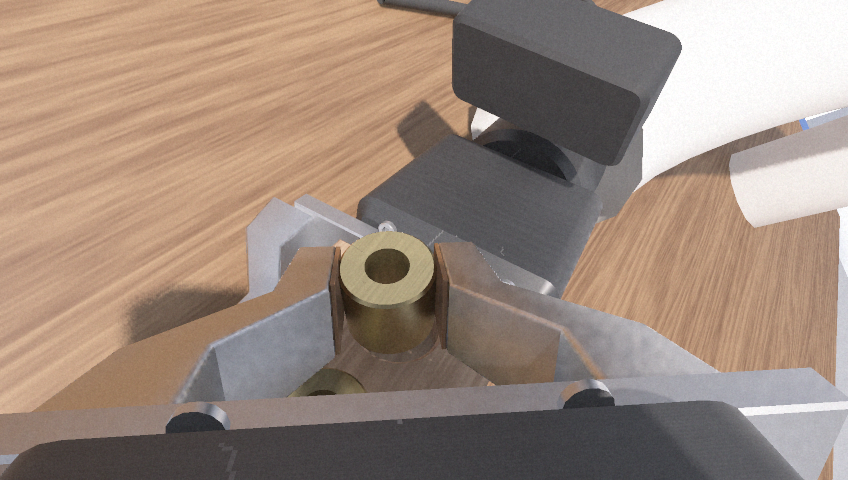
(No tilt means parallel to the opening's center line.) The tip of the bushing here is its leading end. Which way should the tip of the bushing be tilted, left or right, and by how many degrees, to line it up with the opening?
Left, 6 degrees

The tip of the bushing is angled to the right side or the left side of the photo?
It is angled to the right side.

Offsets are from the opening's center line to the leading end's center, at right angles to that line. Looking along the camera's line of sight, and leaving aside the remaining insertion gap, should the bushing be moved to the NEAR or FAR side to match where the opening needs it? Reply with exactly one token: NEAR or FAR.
FAR

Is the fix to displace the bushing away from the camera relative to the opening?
Yes

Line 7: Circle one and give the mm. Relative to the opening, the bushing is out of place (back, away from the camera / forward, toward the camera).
Forward, toward the camera, 4 mm

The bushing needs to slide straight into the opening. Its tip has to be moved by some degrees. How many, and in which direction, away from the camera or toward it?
2 degrees, toward the camera.

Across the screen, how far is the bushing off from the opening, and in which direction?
2 mm to the left

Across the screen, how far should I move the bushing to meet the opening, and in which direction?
2 mm to the right

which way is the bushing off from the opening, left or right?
left
